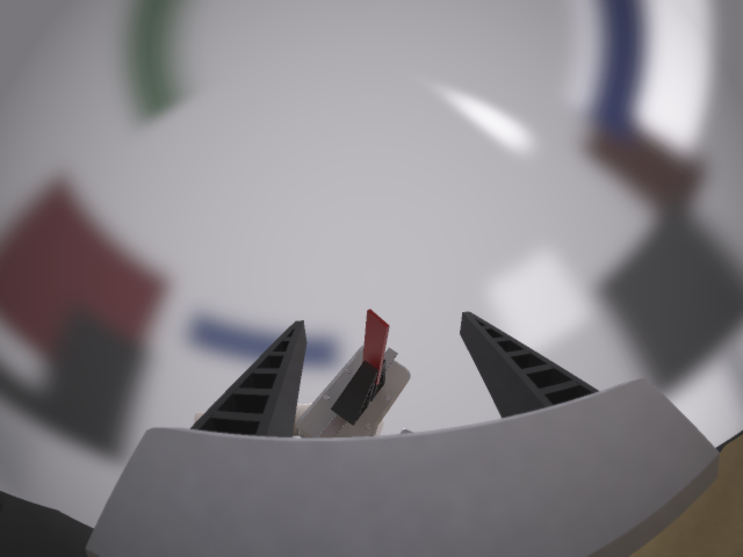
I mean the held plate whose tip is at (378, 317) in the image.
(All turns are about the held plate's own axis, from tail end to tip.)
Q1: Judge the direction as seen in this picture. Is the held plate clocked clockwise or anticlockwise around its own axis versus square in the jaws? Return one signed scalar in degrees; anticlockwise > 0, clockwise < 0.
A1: -15
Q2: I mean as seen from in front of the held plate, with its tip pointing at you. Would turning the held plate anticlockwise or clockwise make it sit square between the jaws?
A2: anticlockwise
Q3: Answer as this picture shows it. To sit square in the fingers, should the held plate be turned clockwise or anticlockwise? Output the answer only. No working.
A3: anticlockwise
